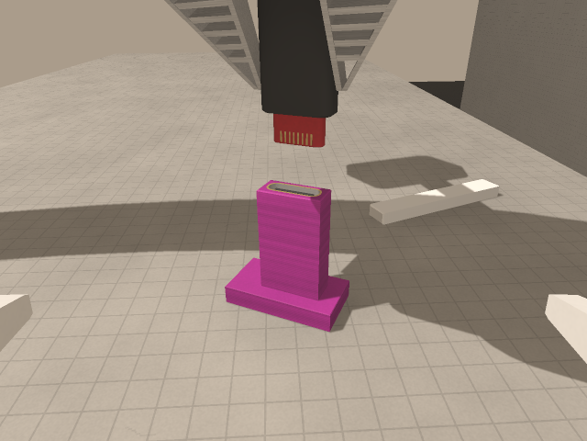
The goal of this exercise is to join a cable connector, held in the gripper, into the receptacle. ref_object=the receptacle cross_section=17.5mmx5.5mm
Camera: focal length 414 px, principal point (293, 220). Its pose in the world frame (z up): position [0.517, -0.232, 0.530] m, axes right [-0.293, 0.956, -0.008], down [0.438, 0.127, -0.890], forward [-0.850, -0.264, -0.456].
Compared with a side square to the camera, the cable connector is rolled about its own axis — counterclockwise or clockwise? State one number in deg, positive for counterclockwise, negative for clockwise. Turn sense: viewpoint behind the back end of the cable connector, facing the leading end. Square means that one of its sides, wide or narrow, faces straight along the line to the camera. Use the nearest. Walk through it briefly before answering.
Across its leading end, its midline runs from (275, 140) to (324, 146)
Square to the camera, that would run from (272, 143) to (325, 143)
So it's rolled about 23° clockwise
Answer: -23

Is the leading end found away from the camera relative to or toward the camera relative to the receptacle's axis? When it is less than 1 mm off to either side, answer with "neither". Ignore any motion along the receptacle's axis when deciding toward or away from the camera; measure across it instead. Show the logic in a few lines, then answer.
Leading end at (299, 143), receptacle at (293, 189)
Gap along the axis ≈ 14.4 mm
Pushed straight in, it lands at (299, 186)
Its miss has a component of 3.1 px away from the camera
Scale that way ≈ 1.19 px/mm
Offset = 3.1 / 1.19 = 2.6 mm
Answer: away

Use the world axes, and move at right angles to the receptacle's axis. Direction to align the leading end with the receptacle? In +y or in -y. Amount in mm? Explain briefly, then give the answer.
Move right ≈ -1.7 mm, along [-0.29, 0.96, 0.00]
Move away from the camera ≈ -2.6 mm, along [-0.96, -0.29, 0.00]
y: -1.7 × 0.96 + -2.6 × -0.29 = -0.9 mm
Answer: -y, 0.9 mm

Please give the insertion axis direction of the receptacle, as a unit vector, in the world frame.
[0.00, 0.00, -1.00]

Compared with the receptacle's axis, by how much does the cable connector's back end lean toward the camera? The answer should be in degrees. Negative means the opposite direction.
0

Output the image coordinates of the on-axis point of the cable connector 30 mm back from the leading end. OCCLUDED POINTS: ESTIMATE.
(298, 38)

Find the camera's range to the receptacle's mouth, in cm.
13.4 cm

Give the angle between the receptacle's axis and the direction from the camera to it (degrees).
67°

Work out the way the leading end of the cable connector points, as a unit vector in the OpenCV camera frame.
[0.01, 0.89, 0.46]

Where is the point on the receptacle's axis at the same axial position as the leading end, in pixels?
(293, 145)

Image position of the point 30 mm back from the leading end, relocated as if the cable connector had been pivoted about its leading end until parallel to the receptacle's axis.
(298, 38)

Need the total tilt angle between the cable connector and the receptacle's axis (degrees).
0°
